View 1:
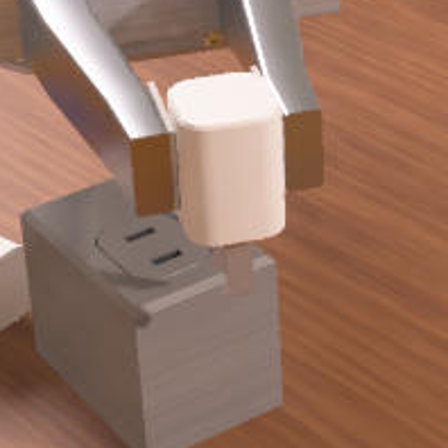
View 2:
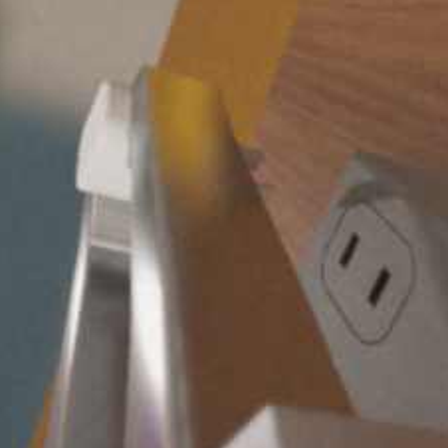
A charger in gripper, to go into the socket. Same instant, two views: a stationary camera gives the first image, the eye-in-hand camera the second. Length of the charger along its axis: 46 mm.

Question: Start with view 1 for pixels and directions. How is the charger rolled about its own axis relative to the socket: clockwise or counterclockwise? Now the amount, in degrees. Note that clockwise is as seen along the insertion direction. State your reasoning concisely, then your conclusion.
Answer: Across its tip, its midline runs from (220, 281) to (247, 276)
Matched to the socket, that would run from (221, 283) to (245, 274)
So it's rolled about 20° clockwise
=> Clockwise, 20°
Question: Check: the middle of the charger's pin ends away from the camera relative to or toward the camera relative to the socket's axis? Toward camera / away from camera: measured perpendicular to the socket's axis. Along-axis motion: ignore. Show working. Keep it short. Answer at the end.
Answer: View 1: tip at (233, 278), socket at (152, 245)
View 2: tip at (264, 178), socket at (363, 267)
Let g be the gap along the axis, d the offset away from view 1's camera, and s the offset to the right in view 1
s ≈ 18.3 mm
In view 1 it looks -9.2 mm out along the axis: 0.84 g + 0.54 d - 0.01 s = -9.2
In view 2 it looks 26.9 mm out along the axis: 0.81 g - 0.33 d + 0.49 s = 26.9
Solving: g = 9.4 mm, d = -31.3 mm
=> Toward
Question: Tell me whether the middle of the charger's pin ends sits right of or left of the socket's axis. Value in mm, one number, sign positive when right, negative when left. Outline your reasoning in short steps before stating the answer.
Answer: Tip at (233, 278), socket at (152, 245)
Gap along the axis ≈ 9.6 mm
Pushed straight in, it lands at (235, 313)
Its miss has a component of 77.5 px right
Scale that way ≈ 4.24 px/mm
Offset = 77.5 / 4.24 = 18.3 mm
=> 18.3
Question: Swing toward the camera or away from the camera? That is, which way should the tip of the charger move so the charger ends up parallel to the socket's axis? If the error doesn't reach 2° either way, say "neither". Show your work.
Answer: If it were straight, the charger would be seen about 56° from end-on
It's seen about 56° from end-on
Its tail end leans 56 - 56 = 0°
=> neither
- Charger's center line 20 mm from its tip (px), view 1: (229, 203)
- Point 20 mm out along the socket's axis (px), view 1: (146, 174)
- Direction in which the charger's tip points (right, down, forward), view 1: [0.04, 0.88, 0.47]
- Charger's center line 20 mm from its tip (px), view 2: (193, 159)
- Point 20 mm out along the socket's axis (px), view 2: (277, 246)
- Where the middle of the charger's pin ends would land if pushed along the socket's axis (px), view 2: (296, 187)
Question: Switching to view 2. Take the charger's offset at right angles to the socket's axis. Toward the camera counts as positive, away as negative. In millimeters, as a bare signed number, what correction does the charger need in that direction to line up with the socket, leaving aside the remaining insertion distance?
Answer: 33.6
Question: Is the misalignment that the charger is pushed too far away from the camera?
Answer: Yes
